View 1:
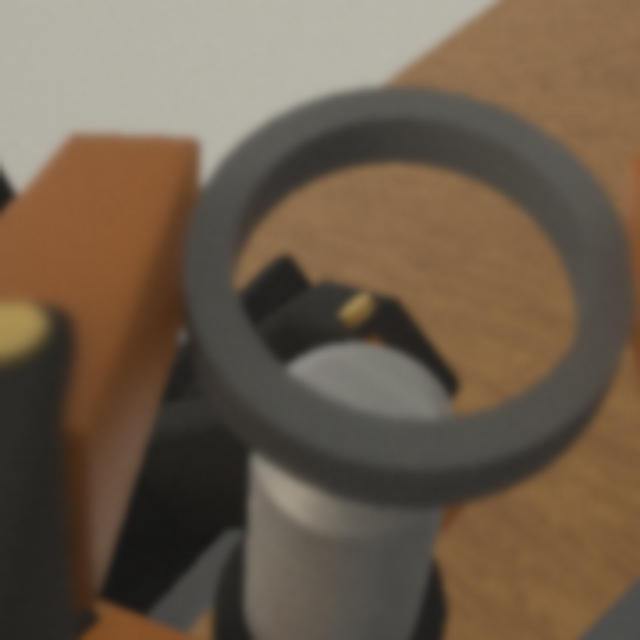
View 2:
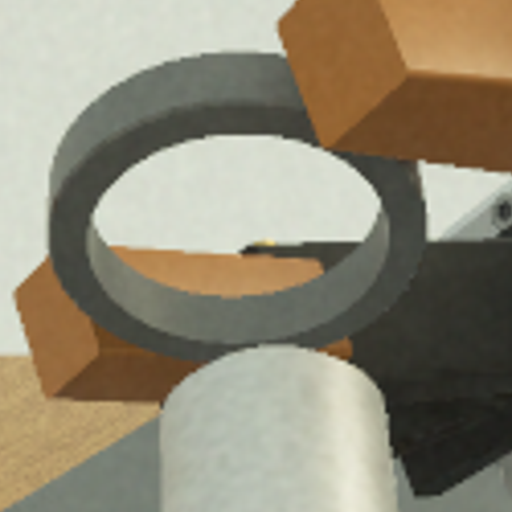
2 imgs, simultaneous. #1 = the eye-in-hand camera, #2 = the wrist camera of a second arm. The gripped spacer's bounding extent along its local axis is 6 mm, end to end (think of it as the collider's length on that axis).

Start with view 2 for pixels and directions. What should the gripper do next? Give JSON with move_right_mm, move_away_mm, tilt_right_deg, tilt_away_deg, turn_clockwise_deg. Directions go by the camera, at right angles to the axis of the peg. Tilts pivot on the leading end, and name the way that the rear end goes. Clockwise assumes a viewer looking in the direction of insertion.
{"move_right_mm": 1.7, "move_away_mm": -1.3, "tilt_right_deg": 0, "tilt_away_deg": 0, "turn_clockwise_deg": 0}
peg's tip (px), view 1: (358, 422)
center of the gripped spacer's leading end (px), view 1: (406, 298)
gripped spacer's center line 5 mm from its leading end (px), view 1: (413, 257)
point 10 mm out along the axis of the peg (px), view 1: (369, 354)
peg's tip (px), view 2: (271, 399)
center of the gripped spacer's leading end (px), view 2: (239, 247)
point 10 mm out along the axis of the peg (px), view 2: (264, 299)
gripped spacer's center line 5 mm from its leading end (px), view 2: (237, 203)
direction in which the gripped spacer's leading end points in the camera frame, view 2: [0.09, 0.82, -0.56]
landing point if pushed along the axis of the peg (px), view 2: (250, 411)
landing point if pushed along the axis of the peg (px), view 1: (385, 418)
